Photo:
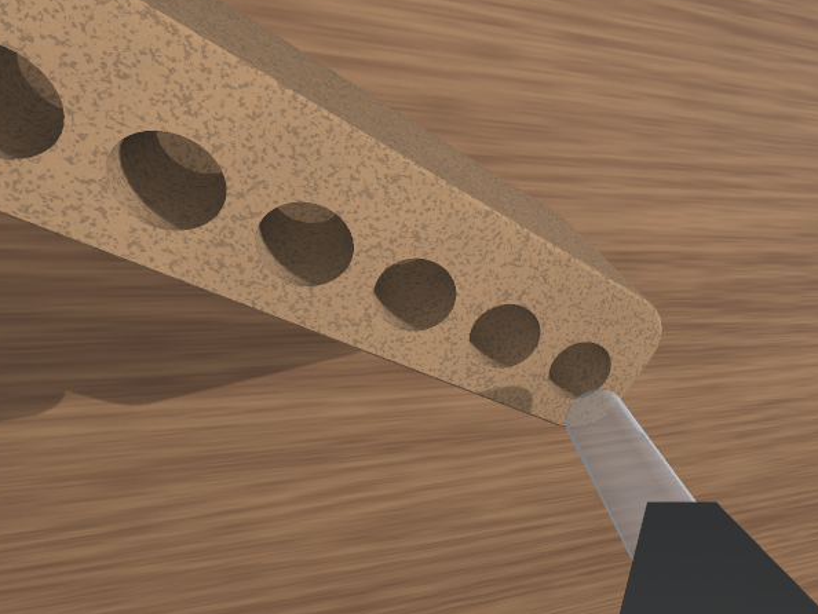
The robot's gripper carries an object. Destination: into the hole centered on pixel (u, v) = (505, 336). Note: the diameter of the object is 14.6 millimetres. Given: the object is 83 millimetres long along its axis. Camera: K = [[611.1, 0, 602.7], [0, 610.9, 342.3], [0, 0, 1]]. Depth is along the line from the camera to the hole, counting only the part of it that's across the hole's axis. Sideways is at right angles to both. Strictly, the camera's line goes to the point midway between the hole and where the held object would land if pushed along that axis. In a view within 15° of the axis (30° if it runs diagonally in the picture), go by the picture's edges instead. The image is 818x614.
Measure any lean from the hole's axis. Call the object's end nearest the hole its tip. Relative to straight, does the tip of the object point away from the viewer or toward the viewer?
away

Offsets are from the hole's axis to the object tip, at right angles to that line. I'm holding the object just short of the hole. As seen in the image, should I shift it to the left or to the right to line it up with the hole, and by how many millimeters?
To the left, 8.5 mm

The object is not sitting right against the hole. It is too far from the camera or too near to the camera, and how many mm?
Too far from the camera, by 24.6 mm.
